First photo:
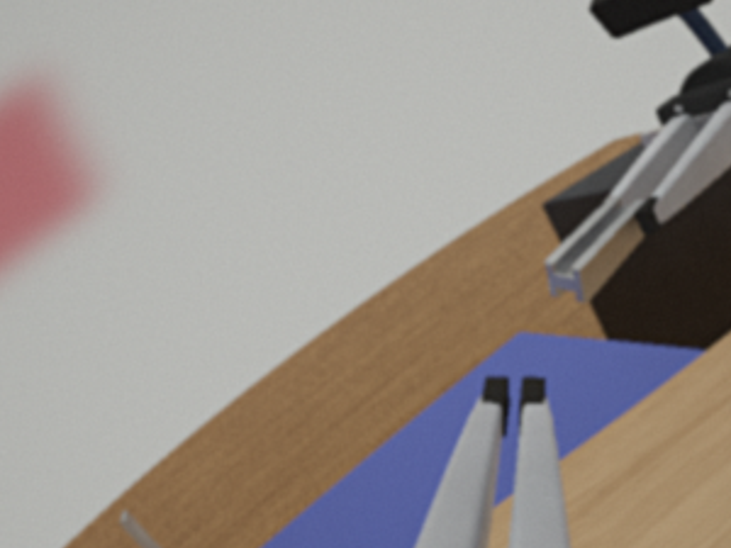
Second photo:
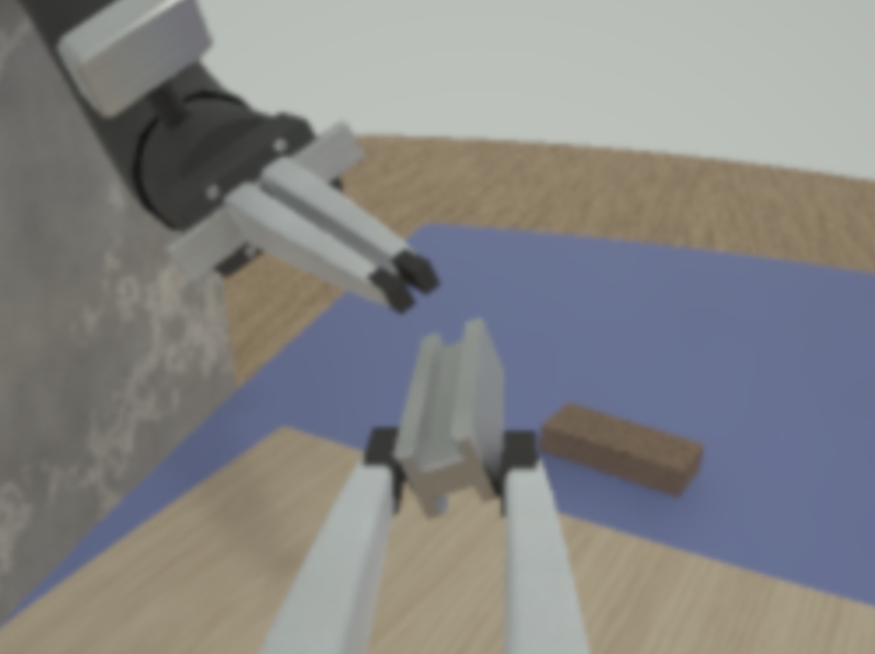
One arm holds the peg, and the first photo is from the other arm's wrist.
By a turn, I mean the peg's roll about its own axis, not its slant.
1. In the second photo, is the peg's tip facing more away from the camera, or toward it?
away
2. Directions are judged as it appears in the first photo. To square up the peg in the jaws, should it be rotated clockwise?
no
